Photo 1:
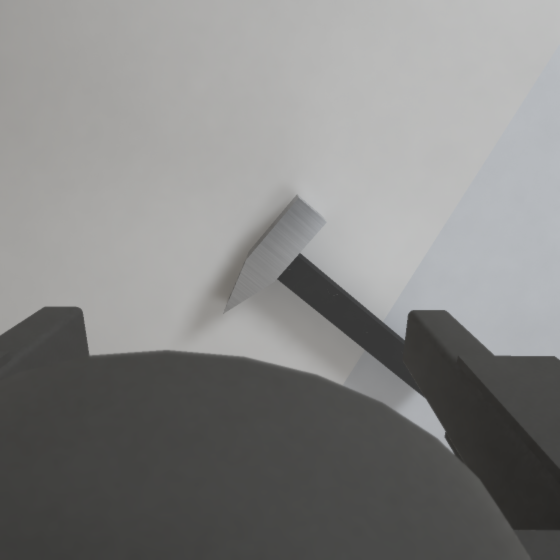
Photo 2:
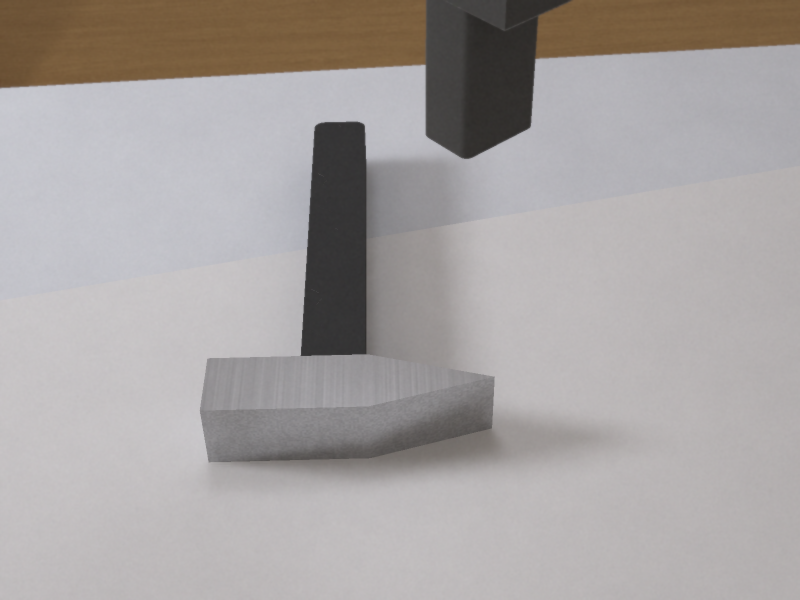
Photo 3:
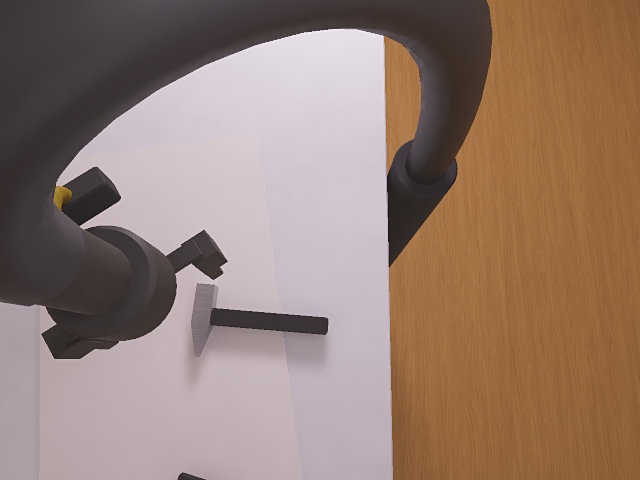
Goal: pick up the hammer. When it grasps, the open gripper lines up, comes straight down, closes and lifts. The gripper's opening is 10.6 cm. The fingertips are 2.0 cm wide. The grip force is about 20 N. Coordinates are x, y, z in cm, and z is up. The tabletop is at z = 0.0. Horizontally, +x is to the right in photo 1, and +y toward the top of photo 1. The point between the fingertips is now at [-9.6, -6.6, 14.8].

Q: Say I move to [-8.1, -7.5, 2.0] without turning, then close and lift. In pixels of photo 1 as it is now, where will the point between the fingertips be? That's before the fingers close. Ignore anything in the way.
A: [284, 261]

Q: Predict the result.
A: It slips out of the fingers as they lift.

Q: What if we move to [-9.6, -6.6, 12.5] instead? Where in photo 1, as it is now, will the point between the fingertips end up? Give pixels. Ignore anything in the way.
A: [250, 309]

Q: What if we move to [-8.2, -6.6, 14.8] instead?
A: [286, 335]

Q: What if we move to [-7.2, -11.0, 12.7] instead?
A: [311, 408]

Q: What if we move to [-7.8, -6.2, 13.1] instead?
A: [297, 305]

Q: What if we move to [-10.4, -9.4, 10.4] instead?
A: [238, 348]

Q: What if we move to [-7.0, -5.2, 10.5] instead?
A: [313, 261]

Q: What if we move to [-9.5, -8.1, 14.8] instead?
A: [249, 374]

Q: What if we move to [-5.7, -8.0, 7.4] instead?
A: [332, 298]
